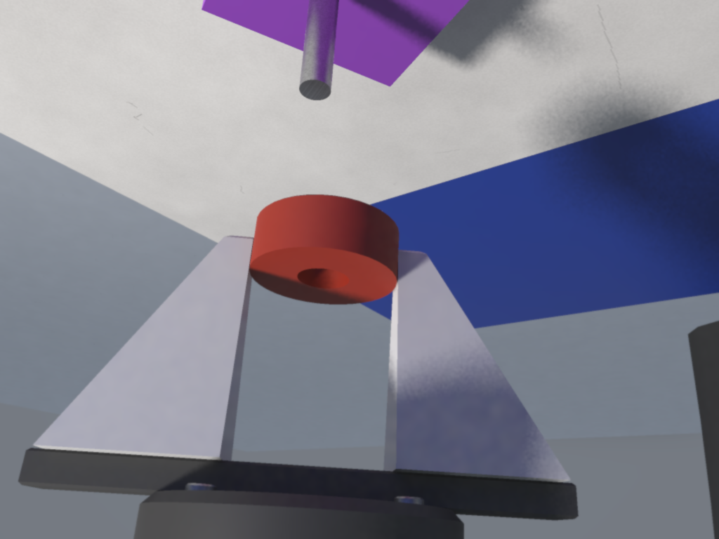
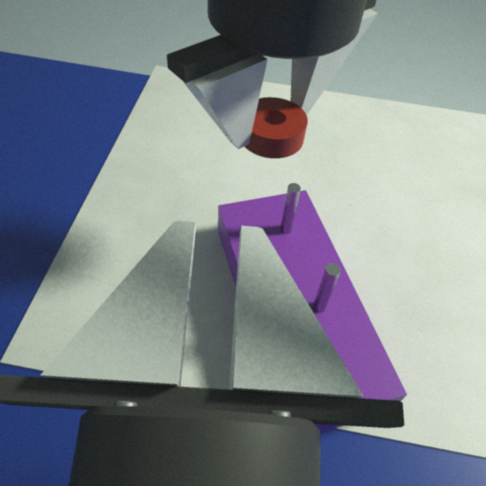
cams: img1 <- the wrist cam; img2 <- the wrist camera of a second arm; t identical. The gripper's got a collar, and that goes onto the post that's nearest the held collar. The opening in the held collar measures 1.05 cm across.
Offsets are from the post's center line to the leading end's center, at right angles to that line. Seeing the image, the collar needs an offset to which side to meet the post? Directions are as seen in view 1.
The left
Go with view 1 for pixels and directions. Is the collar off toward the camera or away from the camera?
away from the camera
